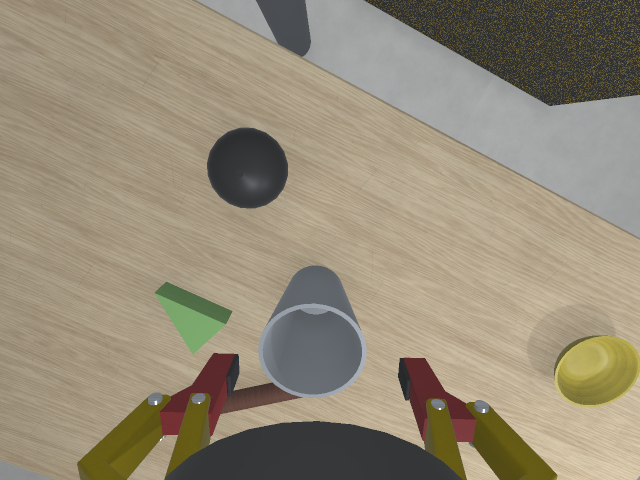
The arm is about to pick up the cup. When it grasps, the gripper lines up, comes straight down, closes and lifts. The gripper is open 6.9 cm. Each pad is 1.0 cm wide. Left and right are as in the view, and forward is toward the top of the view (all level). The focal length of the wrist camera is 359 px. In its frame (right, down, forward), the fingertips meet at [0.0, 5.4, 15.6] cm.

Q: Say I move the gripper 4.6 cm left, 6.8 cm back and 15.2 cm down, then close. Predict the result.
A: It's held firmly, and lifts cleanly.

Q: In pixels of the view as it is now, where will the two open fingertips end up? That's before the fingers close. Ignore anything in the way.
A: [231, 324] and [308, 326]

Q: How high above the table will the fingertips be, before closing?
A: 7.1 cm

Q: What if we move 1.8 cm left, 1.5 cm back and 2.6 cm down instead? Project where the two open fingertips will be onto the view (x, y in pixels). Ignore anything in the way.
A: [216, 356] and [350, 359]

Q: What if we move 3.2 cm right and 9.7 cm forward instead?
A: [310, 128] and [504, 132]

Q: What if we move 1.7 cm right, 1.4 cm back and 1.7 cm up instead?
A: [274, 420] and [447, 424]

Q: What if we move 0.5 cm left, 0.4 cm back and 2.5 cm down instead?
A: [240, 340] and [377, 343]
